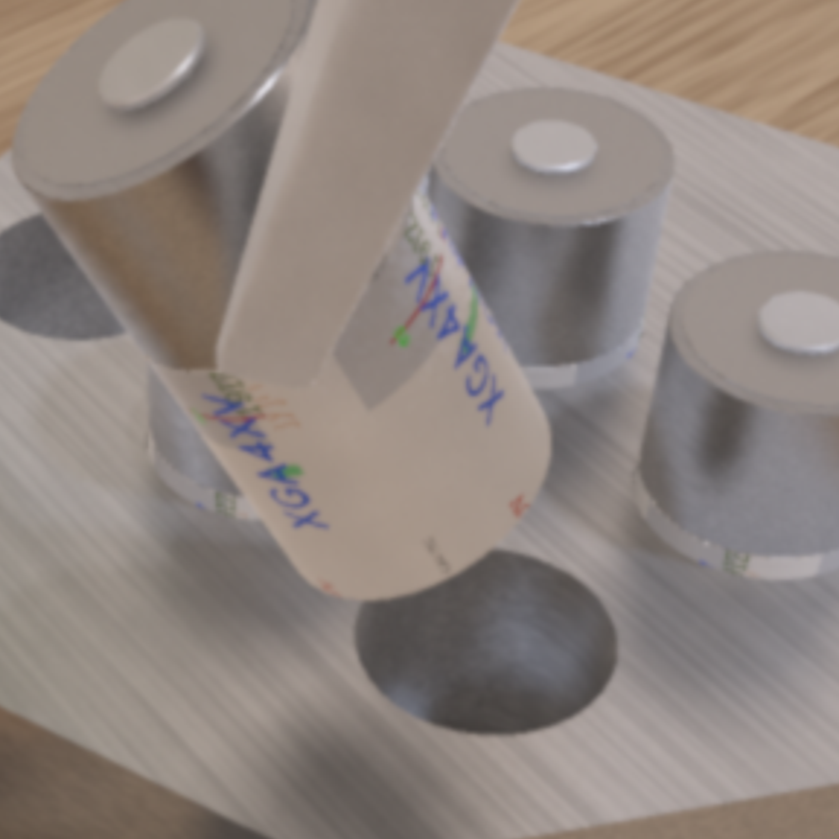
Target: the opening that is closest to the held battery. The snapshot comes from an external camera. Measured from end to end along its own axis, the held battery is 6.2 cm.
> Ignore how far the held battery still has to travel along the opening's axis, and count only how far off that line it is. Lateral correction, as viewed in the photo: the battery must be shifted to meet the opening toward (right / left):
Right
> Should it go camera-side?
No.
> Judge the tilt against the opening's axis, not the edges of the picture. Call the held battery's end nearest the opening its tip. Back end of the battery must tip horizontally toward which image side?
Right
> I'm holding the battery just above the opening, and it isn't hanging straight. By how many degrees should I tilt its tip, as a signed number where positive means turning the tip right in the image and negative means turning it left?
-28°
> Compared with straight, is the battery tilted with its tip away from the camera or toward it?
It's tilted with its tip away from the camera.
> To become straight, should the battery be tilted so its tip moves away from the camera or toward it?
It should be tilted so its tip moves toward the camera.
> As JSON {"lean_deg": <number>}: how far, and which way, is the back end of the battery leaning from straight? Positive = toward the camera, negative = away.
{"lean_deg": 6}
